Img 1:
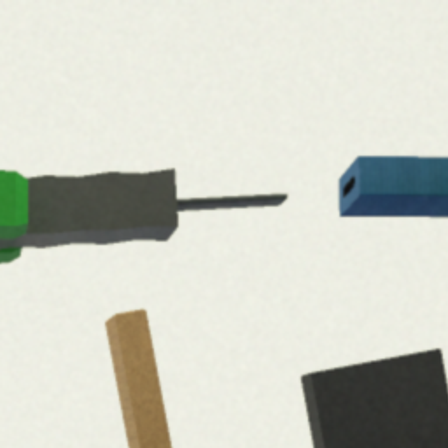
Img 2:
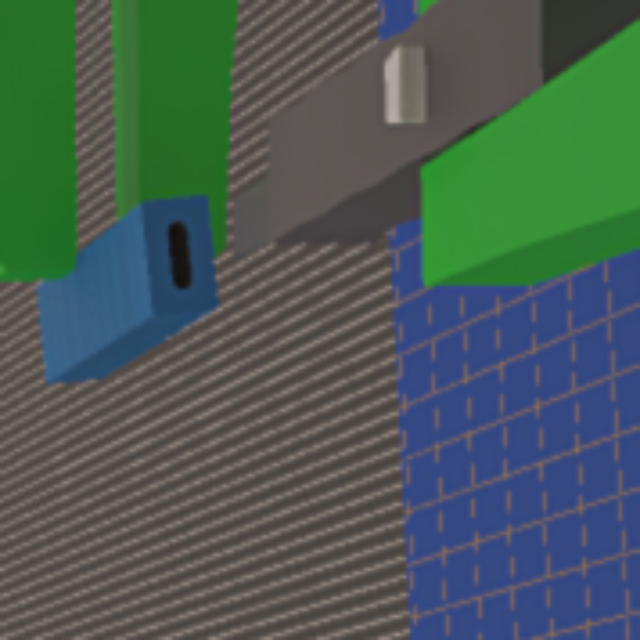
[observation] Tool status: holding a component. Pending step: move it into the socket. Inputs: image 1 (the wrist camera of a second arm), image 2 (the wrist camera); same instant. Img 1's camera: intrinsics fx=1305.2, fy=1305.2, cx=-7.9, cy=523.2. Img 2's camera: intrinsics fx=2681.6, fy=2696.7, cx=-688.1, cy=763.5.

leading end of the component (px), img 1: [283, 199]
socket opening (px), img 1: [348, 186]
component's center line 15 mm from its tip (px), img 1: [141, 207]
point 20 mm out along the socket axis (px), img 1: [160, 185]
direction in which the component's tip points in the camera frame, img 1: [1.00, -0.06, 0.03]
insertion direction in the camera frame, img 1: [1.00, 0.00, 0.02]
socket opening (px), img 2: [180, 255]
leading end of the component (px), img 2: [238, 228]
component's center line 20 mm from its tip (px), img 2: [384, 142]
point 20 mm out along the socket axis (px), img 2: [288, 179]
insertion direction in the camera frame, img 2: [0.02, 0.02, 1.00]
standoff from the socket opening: 0.70 cm
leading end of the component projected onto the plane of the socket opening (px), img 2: [202, 253]
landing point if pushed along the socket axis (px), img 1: [349, 200]

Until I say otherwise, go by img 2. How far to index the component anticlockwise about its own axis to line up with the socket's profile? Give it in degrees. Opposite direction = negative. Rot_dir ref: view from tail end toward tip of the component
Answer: 5

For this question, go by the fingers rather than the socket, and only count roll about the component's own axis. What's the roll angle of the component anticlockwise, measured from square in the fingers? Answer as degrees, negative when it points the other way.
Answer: 0

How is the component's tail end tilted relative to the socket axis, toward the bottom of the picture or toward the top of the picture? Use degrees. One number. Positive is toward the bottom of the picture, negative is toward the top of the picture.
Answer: -1

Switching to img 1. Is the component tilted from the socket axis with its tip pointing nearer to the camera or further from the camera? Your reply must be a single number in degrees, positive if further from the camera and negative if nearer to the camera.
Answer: 1
